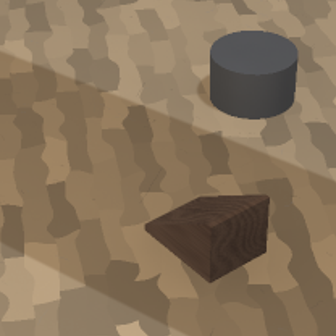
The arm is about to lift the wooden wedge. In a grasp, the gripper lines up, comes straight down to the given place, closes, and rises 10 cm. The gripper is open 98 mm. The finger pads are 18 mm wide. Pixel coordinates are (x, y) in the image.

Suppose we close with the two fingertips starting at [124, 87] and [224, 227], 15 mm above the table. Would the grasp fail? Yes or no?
Yes
